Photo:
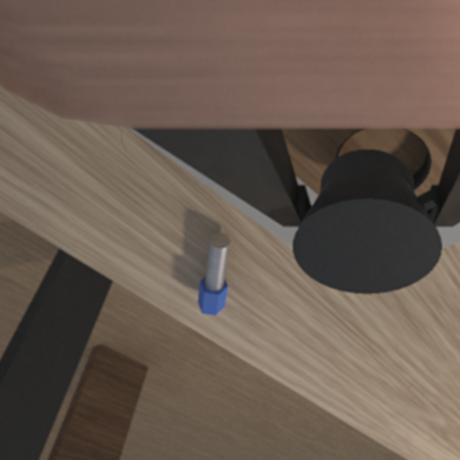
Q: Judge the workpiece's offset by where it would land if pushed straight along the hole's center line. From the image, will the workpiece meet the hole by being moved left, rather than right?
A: No
